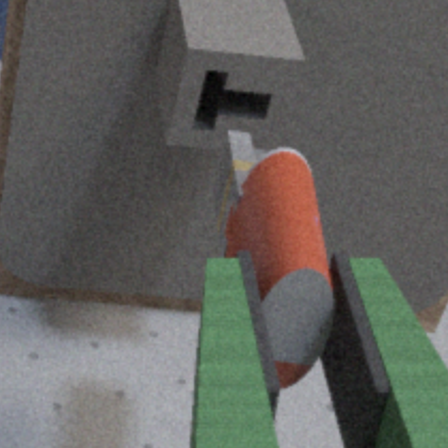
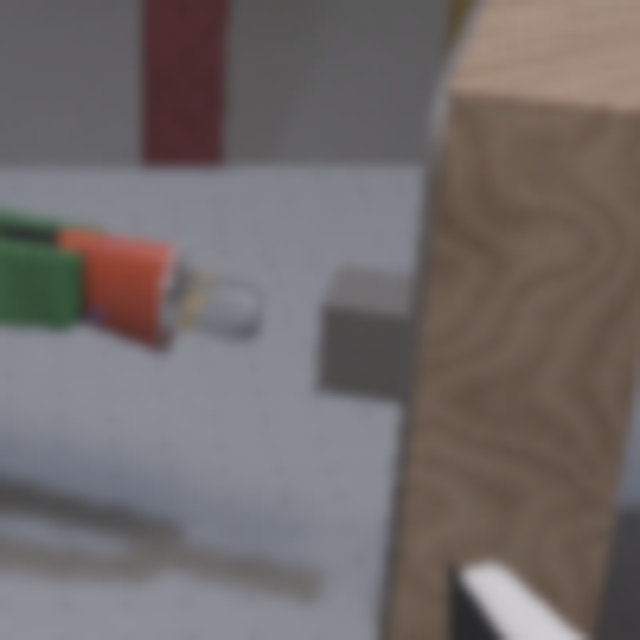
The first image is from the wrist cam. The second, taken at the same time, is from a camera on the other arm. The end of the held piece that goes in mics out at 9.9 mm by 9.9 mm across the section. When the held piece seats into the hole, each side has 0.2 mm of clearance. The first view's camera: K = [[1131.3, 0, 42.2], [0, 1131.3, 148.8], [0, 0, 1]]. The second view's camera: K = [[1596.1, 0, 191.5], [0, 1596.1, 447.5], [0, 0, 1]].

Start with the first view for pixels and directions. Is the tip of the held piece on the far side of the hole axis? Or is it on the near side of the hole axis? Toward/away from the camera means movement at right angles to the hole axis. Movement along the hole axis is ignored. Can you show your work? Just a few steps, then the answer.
The first view: tip at (255, 159), hole at (233, 103)
The second view: tip at (254, 324), hole at (327, 328)
Let g be the gap along the axis, d the offset away from the first view's camera, and s the offset to the right in the first view
s ≈ 1.0 mm
In the first view it looks 8.0 mm out along the axis: 0.57 g + 0.82 d = 8.0
In the second view it looks 12.5 mm out along the axis: 0.99 g - 0.01 d + 0.14 s = 12.5
Solving: g = 12.5 mm, d = 1.1 mm
Answer: far side
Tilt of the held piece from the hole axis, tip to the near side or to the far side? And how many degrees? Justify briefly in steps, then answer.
Tip at (255, 159)
30 mm back along its center line: (283, 294)
If it were straight, that would be at (295, 315)
The difference has a component of 22.0 px to the near side
At about 6.31 px/mm, that's 22.0 / 6.31 = 3.5 mm
Its back end leans asin(3.5 / 30) = 7° that way, so its tip points to the far side
Answer: far side, 7 deg
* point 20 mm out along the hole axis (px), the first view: (255, 189)
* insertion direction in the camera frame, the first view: [0.00, -0.59, 0.81]
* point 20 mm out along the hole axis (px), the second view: (215, 312)
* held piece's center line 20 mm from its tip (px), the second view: (147, 295)
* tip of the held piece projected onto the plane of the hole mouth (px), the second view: (325, 334)
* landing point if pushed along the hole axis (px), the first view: (242, 107)
